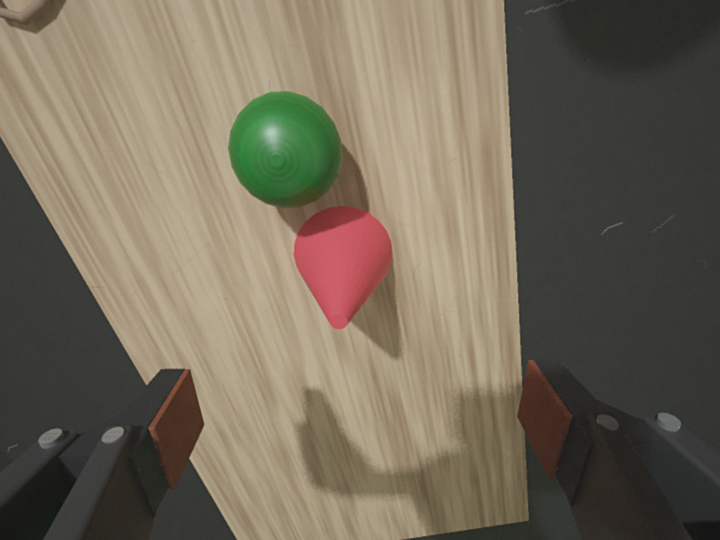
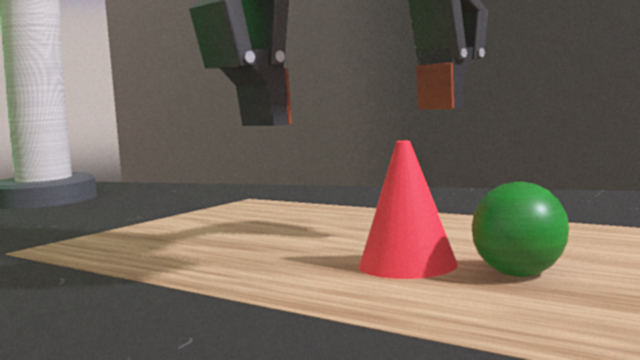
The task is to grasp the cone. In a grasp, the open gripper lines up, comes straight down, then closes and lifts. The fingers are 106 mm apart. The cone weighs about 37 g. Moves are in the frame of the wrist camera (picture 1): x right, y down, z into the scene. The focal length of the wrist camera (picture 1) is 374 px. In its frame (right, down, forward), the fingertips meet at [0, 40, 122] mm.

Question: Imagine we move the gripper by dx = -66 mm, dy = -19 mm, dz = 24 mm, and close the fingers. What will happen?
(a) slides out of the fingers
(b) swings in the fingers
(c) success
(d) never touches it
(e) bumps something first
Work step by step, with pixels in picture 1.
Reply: Open fingertips: [56, 326] and [327, 320]
Their height above the table: 42 mm
Way in: a finger hits the cone at [329, 322].
Answer: e
